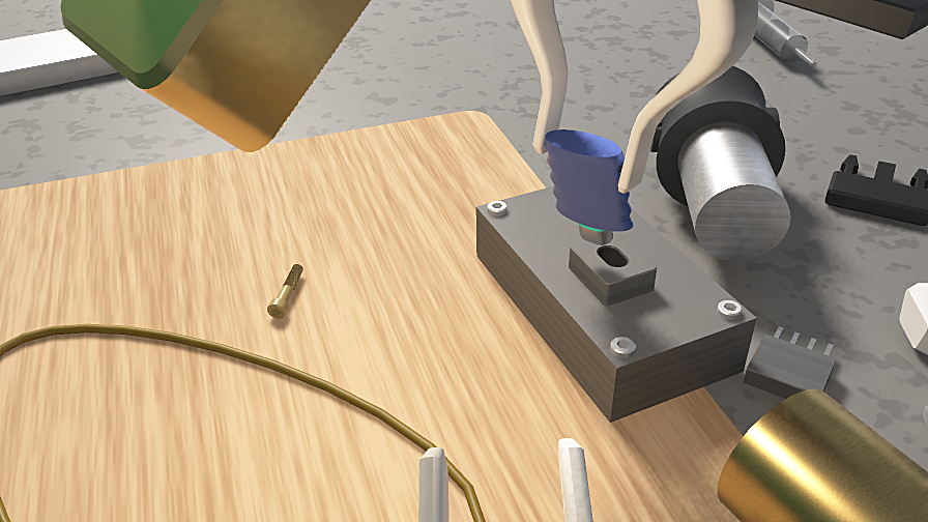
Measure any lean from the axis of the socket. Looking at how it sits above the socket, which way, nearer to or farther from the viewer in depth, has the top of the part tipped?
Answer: Toward the viewer
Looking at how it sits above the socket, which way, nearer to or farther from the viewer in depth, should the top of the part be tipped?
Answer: Away from the viewer
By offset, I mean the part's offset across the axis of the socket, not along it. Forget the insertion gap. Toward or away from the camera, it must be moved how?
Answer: Away from the camera
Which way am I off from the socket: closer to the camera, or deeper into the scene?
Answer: Closer to the camera.
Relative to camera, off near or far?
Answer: Near
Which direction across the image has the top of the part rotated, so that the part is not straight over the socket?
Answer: Left
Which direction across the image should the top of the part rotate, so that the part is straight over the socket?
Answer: Right
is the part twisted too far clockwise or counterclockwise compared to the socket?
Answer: counterclockwise
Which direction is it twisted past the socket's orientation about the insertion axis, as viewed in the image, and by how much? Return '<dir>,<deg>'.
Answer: counterclockwise,23.7
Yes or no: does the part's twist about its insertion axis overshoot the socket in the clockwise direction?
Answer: No
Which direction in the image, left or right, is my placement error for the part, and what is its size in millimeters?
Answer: Left, 5.3 mm
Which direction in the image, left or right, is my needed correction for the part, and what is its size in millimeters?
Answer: Right, 5.3 mm
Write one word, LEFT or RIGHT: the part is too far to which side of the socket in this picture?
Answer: LEFT
